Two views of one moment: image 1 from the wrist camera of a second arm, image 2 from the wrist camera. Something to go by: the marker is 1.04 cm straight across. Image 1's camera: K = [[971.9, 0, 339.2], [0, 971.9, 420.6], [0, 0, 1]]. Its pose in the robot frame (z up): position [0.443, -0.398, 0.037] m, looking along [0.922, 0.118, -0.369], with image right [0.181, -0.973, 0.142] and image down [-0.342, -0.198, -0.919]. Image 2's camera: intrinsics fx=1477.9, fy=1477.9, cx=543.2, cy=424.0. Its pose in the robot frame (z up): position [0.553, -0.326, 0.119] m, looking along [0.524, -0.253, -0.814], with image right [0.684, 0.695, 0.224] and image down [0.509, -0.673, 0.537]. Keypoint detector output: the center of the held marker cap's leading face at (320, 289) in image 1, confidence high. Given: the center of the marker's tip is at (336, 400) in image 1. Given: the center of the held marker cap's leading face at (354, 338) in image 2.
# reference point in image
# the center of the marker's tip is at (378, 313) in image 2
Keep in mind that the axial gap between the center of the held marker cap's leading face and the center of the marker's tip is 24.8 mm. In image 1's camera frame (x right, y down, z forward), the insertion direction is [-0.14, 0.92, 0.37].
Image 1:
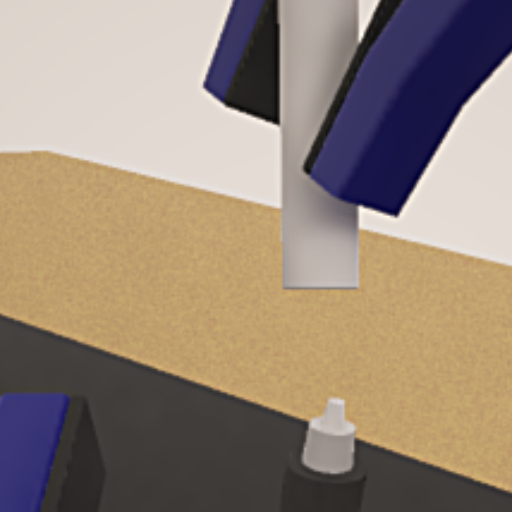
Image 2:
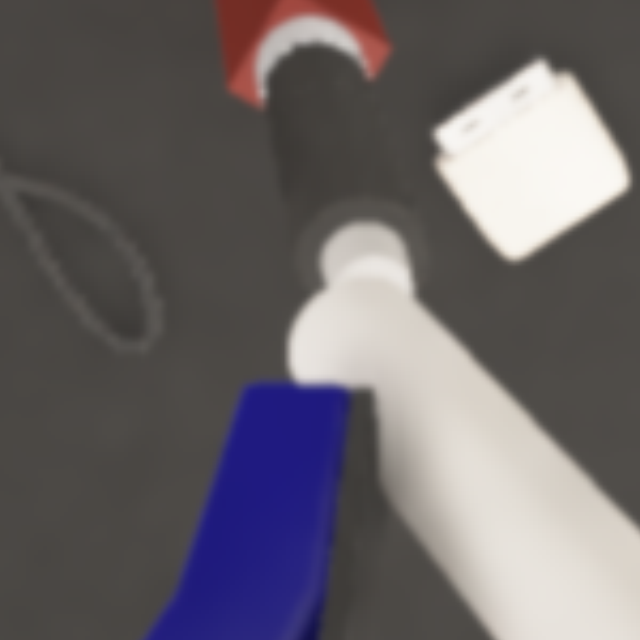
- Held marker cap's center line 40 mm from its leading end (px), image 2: (558, 574)

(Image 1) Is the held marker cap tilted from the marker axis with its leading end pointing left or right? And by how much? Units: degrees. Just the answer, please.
Right, 8.5°
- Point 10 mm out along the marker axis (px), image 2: (390, 357)
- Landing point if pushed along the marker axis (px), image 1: (302, 416)
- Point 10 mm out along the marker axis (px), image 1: (343, 353)
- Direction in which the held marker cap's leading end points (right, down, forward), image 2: [-0.49, -0.50, 0.71]
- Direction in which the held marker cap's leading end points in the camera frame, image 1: [0.00, 0.99, 0.13]
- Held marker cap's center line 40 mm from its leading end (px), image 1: (319, 57)

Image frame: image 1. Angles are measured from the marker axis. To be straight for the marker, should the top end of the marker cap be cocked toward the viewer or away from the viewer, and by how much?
Toward the viewer, 14.0°

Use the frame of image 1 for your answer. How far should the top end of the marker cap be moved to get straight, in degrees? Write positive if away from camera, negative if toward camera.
-14.0°
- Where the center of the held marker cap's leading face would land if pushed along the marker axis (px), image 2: (327, 229)

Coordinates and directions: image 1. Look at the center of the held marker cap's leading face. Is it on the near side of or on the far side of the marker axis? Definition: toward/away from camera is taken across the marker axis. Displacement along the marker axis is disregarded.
Near side
